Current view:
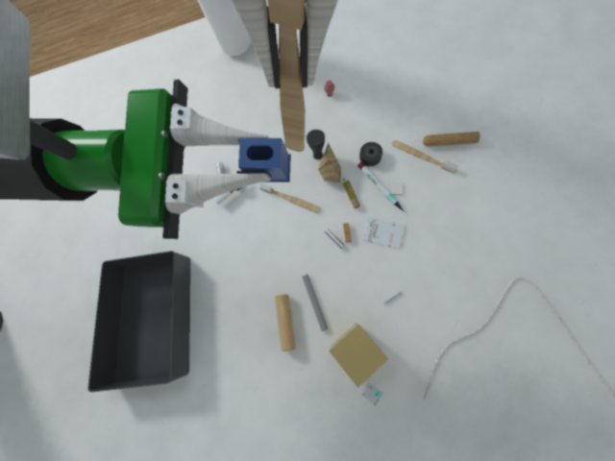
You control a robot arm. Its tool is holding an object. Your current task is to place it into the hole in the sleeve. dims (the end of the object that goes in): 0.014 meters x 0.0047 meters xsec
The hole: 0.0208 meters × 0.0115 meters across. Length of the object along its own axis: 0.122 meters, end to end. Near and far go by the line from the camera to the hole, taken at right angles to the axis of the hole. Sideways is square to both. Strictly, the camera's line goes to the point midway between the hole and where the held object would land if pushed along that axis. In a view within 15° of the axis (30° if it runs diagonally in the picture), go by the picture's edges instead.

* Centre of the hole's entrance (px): (259, 152)
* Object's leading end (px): (294, 149)
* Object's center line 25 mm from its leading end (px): (293, 130)
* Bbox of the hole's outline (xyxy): [246, 145, 273, 160]
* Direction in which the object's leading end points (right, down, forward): [-0.02, 0.15, 0.99]
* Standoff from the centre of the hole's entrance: 9.4 mm
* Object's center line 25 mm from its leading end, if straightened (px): (289, 134)
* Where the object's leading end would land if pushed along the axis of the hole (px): (296, 153)
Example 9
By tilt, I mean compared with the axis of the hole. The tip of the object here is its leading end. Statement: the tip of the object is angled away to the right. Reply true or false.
false
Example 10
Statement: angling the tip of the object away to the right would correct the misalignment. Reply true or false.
true
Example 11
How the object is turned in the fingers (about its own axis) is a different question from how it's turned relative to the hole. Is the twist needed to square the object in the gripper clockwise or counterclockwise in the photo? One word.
counterclockwise
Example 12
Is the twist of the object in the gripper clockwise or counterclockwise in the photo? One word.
clockwise
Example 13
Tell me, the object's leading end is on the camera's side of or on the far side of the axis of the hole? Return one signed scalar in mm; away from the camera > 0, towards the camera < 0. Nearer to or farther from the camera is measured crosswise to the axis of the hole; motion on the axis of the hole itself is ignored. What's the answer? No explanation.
-14.7
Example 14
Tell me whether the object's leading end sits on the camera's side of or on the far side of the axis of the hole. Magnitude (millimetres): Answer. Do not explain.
14.7 mm to the camera's side
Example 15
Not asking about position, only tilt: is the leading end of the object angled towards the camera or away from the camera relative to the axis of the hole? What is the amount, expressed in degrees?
1 degree towards
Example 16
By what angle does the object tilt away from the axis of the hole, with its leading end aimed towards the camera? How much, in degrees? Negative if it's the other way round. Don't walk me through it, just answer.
1
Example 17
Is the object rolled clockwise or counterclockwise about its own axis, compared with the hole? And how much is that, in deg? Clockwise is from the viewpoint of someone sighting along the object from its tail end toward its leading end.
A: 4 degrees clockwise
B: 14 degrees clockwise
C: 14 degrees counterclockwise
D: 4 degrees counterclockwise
B
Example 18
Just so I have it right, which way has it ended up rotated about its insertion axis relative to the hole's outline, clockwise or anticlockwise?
Clockwise
